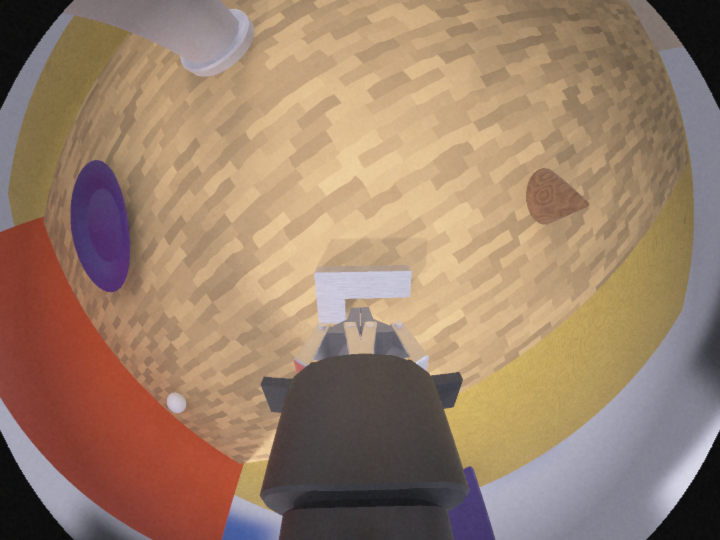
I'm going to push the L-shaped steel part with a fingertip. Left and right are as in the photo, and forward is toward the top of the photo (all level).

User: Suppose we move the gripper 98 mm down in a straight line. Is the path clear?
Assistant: No
